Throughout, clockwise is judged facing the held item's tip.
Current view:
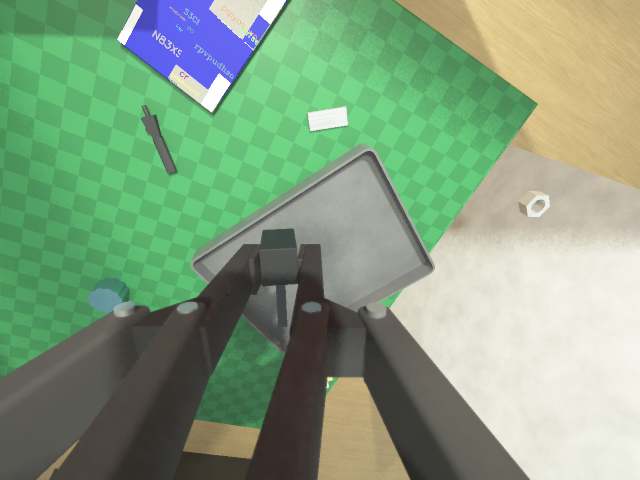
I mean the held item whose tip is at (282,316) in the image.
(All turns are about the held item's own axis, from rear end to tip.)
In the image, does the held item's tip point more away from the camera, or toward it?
away
